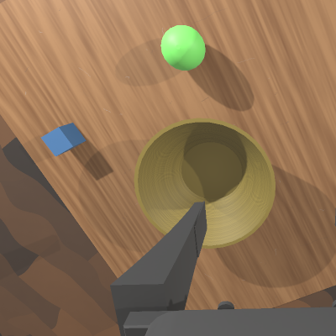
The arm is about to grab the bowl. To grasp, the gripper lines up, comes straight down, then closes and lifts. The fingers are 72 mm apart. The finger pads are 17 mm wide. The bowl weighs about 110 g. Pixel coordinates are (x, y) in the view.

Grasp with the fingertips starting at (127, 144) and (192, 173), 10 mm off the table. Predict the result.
It swings in the fingers, since they grip too far from its center of mass.
